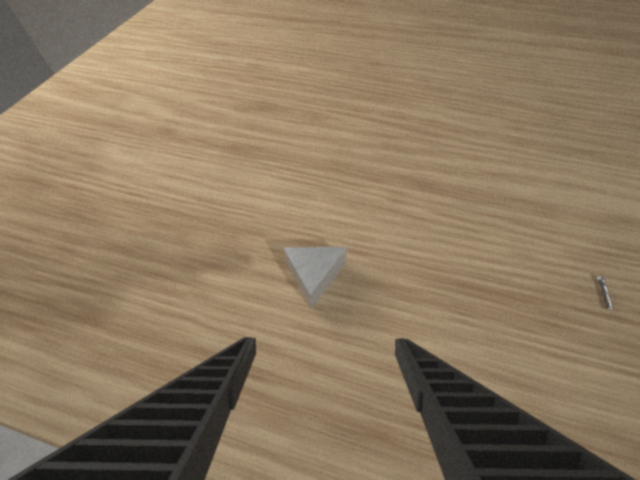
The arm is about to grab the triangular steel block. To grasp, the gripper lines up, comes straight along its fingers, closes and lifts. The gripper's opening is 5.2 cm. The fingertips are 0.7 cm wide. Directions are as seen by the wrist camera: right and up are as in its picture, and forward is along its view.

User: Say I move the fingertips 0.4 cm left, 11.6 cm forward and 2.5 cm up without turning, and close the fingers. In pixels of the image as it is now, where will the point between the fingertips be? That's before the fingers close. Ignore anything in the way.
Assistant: (317, 261)

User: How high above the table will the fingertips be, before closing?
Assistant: 1.9 cm

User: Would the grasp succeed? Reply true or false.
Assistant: false

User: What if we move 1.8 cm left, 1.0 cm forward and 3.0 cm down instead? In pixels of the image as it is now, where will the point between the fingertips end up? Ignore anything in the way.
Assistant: (280, 411)

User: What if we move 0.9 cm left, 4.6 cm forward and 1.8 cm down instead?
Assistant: (306, 352)

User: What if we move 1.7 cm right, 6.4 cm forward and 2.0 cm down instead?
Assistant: (353, 345)

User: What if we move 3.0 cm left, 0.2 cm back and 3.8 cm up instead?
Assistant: (244, 245)
